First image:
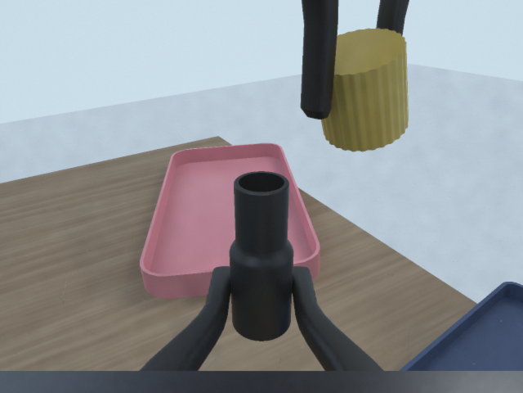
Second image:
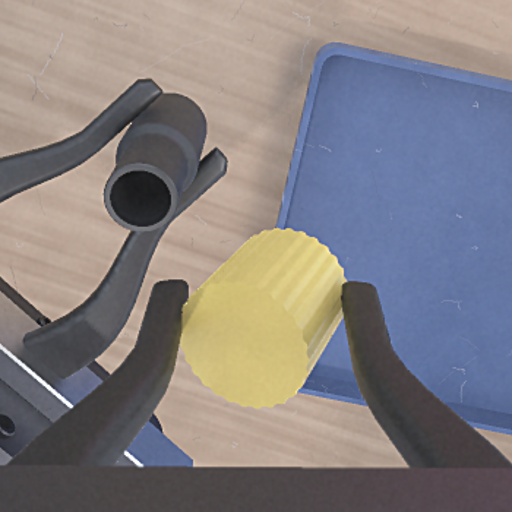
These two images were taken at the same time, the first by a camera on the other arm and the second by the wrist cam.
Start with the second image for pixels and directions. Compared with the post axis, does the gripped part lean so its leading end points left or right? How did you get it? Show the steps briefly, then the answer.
Leading end at (289, 284)
10 mm back along its center line: (266, 314)
If it were straight, that would be at (291, 317)
The difference has a component of 24.3 px left
At about 6.54 px/mm, that's 24.3 / 6.54 = 3.7 mm
Its rear end leans asin(3.7 / 10) = 22° that way, so its leading end points right
Answer: Right
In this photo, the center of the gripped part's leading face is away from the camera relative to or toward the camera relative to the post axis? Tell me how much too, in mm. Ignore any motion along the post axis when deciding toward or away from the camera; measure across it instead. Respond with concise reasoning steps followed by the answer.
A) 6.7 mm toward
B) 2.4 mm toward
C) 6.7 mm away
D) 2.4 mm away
The second image: leading end at (289, 284), post at (140, 198)
The first image: leading end at (364, 125), post at (261, 181)
Let g be the gap along the axis, d the offset away from the second image's camera, and s the offset to the right in the second image
s ≈ 27.0 mm
In the second image it looks 3.8 mm out along the axis: 0.42 g + 0.88 d - 0.23 s = 3.8
In the first image it looks 13.8 mm out along the axis: 0.91 g - 0.33 d + 0.26 s = 13.8
Solving: g = 9.9 mm, d = 6.7 mm
Answer: C
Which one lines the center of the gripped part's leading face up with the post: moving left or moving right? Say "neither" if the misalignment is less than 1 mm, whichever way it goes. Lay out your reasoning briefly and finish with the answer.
Leading end at (289, 284), post at (140, 198)
Gap along the axis ≈ 9.7 mm
Pushed straight on, it lands at (288, 257)
Its miss has a component of 155.1 px right
Scale that way ≈ 5.75 px/mm
Offset = 155.1 / 5.75 = 27.0 mm
Answer: Left
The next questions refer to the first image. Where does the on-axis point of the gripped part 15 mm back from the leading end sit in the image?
(358, 69)
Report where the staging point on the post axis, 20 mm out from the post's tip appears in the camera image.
(261, 94)
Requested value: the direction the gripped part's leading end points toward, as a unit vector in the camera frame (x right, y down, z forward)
[0.26, 0.70, 0.66]
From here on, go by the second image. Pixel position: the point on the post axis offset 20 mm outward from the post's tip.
(117, 251)
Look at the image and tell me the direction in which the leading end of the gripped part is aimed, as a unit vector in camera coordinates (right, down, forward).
[0.36, -0.29, 0.88]
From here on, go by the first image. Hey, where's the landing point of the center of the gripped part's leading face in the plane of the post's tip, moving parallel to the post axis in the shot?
(360, 162)
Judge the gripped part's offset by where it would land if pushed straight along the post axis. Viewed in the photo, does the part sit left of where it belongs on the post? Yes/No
No
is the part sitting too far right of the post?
yes
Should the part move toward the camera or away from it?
toward
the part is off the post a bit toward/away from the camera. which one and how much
away, 15.1 mm
